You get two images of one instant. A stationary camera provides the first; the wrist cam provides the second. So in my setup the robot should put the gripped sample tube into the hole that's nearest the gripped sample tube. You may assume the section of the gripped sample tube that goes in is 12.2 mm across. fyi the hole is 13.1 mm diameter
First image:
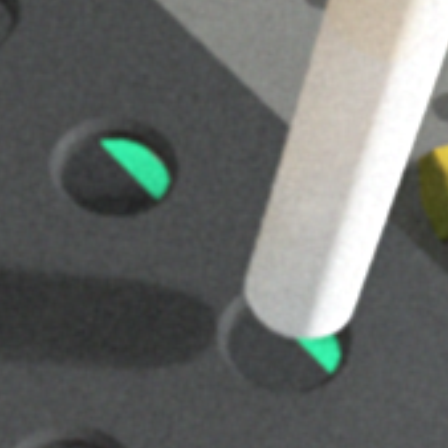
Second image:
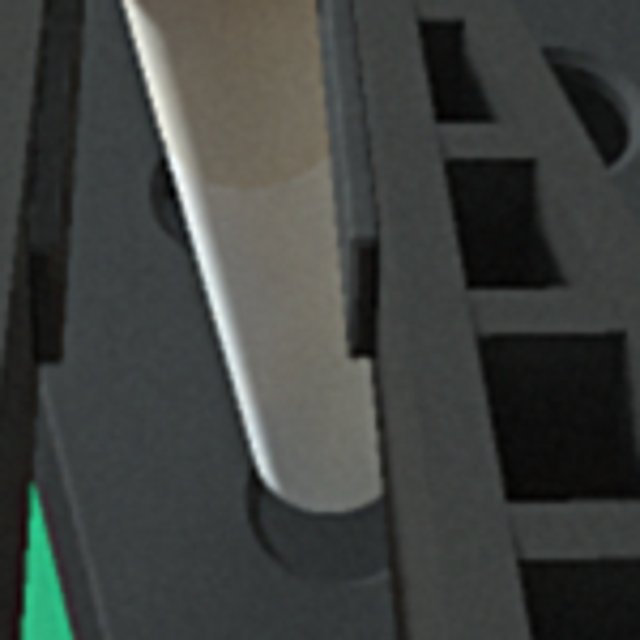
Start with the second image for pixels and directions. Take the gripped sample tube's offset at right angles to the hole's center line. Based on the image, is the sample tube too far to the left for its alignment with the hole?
Yes
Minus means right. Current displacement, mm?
0.8 mm
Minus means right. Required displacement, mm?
-0.8 mm
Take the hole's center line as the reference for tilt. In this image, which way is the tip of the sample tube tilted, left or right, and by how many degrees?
Right, 8 degrees
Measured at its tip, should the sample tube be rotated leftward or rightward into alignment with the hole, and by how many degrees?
Leftward, 8°
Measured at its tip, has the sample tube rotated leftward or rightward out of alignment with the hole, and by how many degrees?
Rightward, 8°
